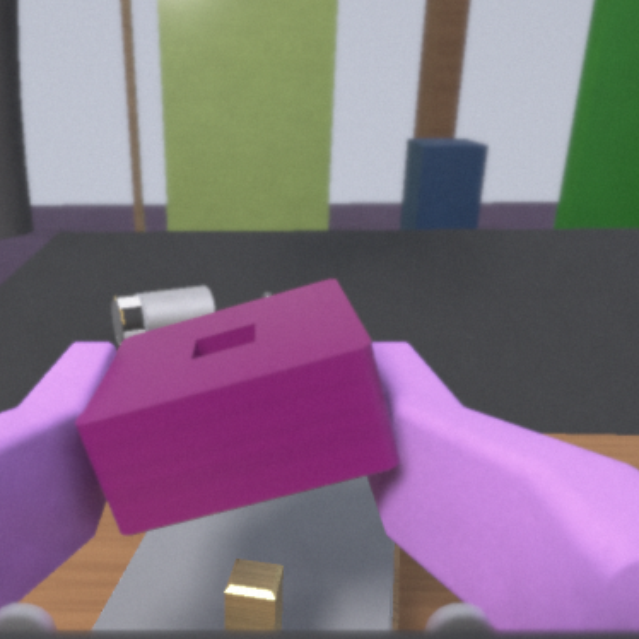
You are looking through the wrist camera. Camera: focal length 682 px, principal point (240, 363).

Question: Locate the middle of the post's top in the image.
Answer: (254, 574)

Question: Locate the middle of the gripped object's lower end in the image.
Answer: (256, 440)

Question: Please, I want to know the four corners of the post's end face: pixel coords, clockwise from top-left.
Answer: (239, 558), (277, 564), (270, 591), (230, 585)

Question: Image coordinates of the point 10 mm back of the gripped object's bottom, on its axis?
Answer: (238, 384)

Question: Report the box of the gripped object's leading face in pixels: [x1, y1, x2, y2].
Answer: [118, 366, 403, 540]

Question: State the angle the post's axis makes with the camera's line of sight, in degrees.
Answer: 49.7

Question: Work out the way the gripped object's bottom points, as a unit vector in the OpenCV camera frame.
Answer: [0.28, 0.91, 0.31]

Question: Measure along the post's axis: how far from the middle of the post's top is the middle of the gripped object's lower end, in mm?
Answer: 27.0 mm

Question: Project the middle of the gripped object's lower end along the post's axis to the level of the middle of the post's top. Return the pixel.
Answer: (255, 574)

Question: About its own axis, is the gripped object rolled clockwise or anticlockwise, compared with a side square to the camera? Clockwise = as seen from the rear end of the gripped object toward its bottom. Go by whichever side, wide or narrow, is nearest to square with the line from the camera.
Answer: Clockwise

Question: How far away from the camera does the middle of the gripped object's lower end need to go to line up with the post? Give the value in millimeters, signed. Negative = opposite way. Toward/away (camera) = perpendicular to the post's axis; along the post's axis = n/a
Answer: +0.1

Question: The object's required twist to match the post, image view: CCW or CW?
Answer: CW

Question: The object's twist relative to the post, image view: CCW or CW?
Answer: CCW

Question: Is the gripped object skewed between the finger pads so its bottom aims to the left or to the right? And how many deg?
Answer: 16.5 deg right

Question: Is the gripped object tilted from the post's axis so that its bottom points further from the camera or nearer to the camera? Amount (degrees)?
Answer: 3.8 deg nearer

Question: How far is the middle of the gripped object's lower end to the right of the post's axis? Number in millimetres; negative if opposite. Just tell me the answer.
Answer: +0.1
